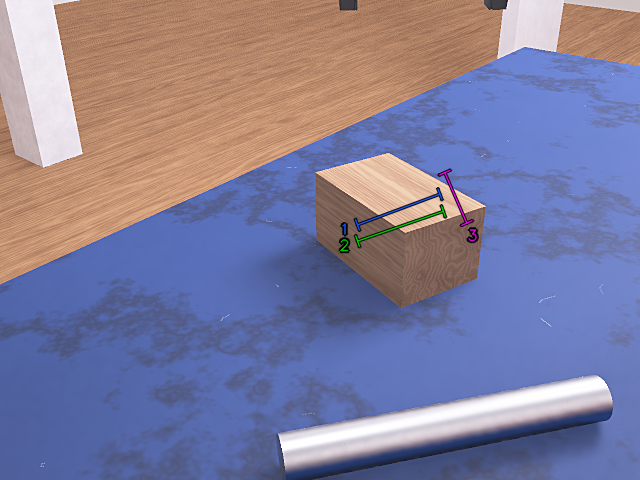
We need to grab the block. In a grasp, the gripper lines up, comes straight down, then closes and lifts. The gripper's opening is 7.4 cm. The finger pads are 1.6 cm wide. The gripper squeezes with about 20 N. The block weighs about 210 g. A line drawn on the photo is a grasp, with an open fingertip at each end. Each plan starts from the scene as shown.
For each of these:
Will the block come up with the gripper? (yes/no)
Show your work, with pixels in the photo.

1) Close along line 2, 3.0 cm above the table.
Open fingertips: [357, 241] and [443, 211]
Way in: clear.
The fingers overlap it by 2.5 cm from their tips.
Width at the pads: 6.3 cm
Once gripped, the pads press on it head-on.
Weight: about 210 g
Center of mass: [394, 224], 0.8 cm horizontally from the middle of where it's gripped
The pads can hold that.
Answer: yes

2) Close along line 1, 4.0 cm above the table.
Open fingertips: [357, 224] and [439, 194]
Way in: clear.
The fingers overlap it by 1.4 cm from their tips.
Width at the pads: 6.4 cm
Once gripped, the pads press on it about 5° from head-on.
Weight: about 210 g
Center of mass: [394, 224], 0.3 cm horizontally from the middle of where it's gripped
The pads can hold that.
Answer: yes
